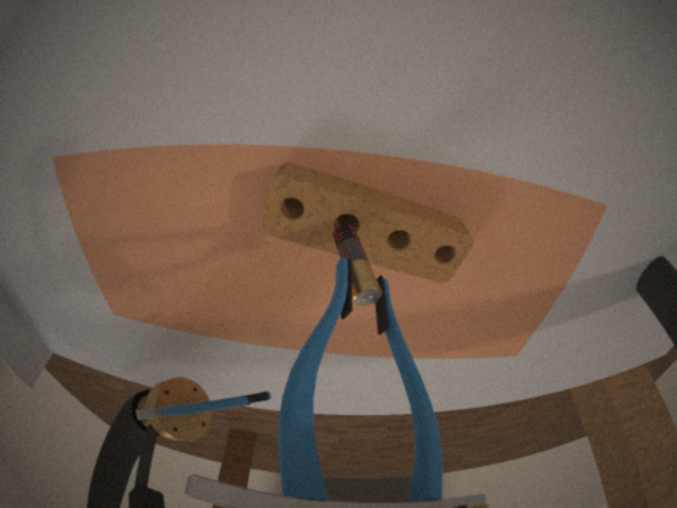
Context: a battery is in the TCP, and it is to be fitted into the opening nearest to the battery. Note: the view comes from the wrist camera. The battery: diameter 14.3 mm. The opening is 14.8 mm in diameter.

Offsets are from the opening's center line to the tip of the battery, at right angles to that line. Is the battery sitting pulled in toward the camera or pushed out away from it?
Pushed out away from the camera, 2.7 mm.
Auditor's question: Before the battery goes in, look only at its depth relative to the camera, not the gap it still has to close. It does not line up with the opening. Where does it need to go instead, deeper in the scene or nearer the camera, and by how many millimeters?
Nearer the camera, 2.7 mm
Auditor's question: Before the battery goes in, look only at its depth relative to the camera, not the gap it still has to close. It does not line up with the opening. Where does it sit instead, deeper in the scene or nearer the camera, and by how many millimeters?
Deeper in the scene, 2.7 mm
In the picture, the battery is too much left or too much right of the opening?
Too much left
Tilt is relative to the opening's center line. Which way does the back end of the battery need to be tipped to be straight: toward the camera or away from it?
The back end needs to be tipped toward the camera.
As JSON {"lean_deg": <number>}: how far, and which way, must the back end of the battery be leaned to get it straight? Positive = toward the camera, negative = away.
{"lean_deg": 9}
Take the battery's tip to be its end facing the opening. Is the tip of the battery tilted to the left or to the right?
The tip is tilted to the left.
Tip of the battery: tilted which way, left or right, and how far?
16° to the left
